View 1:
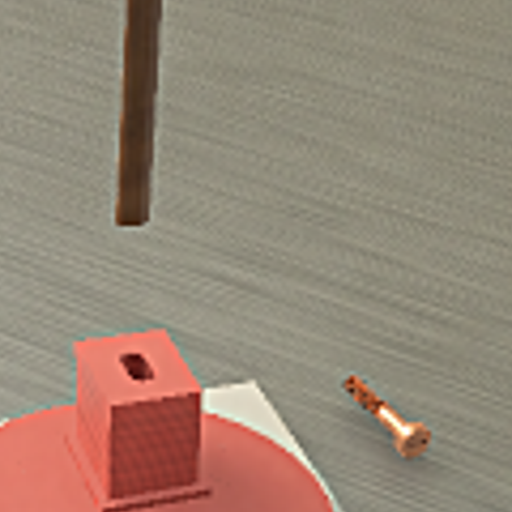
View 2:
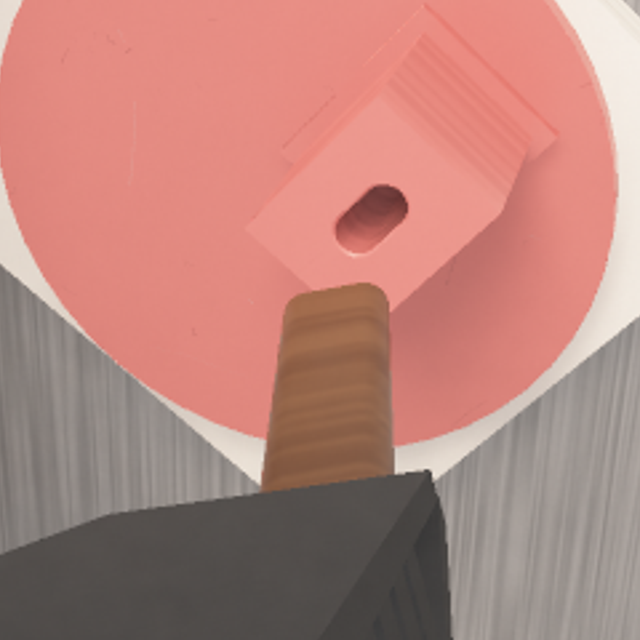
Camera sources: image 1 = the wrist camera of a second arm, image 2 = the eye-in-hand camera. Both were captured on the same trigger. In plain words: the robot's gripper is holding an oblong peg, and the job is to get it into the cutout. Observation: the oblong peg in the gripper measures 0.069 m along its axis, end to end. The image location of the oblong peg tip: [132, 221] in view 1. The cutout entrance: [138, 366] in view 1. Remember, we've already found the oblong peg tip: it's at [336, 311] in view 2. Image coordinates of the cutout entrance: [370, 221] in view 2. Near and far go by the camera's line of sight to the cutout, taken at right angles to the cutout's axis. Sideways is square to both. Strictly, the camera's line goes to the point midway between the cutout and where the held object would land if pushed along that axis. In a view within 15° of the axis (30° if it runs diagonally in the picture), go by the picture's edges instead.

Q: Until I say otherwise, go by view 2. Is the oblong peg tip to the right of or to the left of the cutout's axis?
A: right
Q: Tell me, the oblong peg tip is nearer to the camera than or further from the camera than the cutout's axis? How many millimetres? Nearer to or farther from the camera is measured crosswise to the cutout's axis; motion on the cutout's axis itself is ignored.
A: nearer, 5 mm
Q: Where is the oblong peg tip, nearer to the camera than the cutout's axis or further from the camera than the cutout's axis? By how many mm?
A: nearer, 5 mm
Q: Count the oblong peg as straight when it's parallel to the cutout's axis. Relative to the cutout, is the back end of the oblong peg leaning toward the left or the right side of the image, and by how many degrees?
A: Toward the right side, 10 degrees
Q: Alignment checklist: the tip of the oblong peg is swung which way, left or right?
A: left
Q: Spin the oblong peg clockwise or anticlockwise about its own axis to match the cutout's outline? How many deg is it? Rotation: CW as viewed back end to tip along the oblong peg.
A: anticlockwise, 37°
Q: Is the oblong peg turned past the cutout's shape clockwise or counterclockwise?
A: clockwise
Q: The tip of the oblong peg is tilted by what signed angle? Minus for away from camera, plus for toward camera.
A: -12°
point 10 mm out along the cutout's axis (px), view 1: [139, 318]
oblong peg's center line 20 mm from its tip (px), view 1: [138, 104]
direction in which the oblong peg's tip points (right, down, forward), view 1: [-0.10, 0.94, 0.33]
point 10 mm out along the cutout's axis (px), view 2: [344, 264]
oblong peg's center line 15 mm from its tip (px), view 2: [332, 387]
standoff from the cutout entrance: 26 mm
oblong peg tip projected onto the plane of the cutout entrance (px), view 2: [406, 188]
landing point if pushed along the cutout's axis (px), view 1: [129, 349]
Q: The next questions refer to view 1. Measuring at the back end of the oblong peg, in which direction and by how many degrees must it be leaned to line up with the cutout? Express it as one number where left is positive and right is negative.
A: +2°
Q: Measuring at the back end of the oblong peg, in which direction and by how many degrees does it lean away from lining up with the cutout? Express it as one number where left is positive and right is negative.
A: -2°
